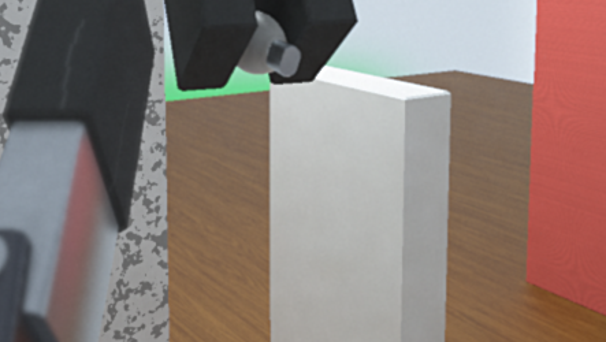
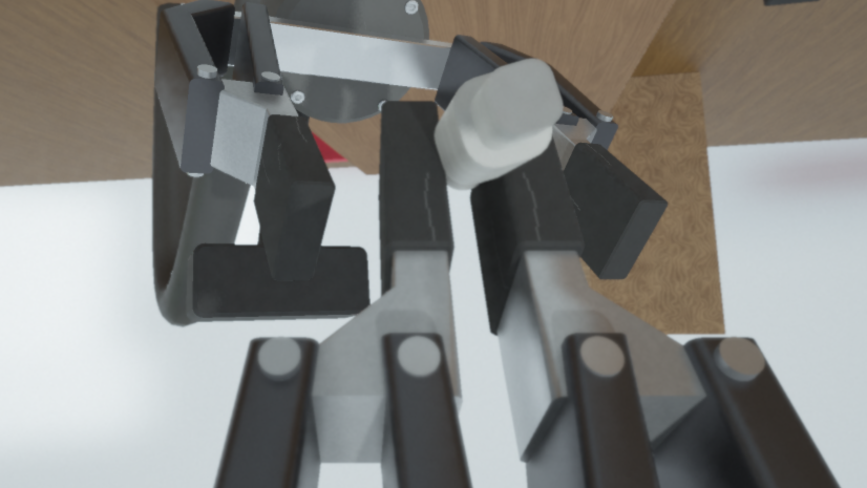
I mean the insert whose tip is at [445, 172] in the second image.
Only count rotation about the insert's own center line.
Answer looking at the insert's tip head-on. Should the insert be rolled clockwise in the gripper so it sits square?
No

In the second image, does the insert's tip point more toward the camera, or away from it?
Away
